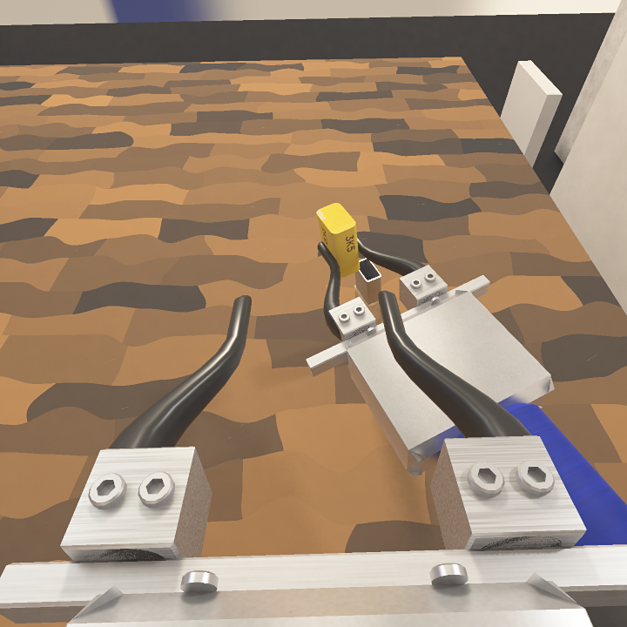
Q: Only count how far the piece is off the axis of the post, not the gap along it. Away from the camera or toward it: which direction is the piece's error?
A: Toward the camera.

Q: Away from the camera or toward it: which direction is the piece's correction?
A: Away from the camera.

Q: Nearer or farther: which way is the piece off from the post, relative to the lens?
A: Nearer

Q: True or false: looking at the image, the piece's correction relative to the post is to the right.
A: True

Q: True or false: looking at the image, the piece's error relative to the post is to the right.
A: False

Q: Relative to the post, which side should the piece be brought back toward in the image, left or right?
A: Right
